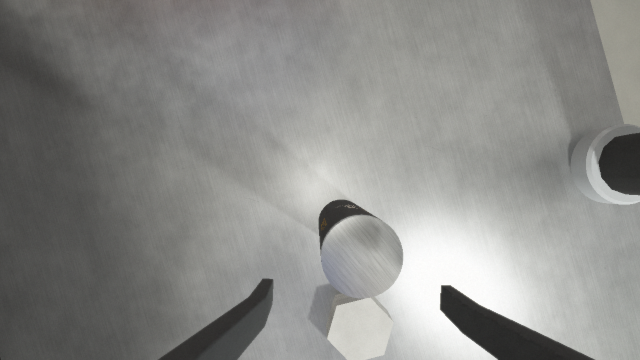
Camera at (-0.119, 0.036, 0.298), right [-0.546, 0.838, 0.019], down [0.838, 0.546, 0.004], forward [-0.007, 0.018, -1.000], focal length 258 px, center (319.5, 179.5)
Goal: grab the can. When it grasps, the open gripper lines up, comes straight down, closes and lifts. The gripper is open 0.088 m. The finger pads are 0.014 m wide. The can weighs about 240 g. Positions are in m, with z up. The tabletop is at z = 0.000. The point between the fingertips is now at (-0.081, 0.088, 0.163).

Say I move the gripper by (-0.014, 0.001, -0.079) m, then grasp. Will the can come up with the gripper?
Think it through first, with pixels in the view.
Open fingertips: (299, 237) and (404, 241)
Their height above the table: 0.085 m
Way in: clear.
The fingers overlap it by 0.049 m from their tips.
Width at the pads: 0.052 m
Once gripped, the pads press on it head-on.
Weight: about 240 g
Center of mass: (348, 234), 0.000 m horizontally from the middle of where it's gripped
The pads can hold that.
Answer: Yes.

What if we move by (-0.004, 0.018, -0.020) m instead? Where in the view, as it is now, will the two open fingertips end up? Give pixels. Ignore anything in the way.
(308, 287) and (452, 292)

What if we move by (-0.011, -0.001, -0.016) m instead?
(285, 263) and (435, 268)

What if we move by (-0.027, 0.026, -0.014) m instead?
(339, 265) and (489, 271)

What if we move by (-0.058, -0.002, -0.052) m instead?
(326, 192) and (446, 197)
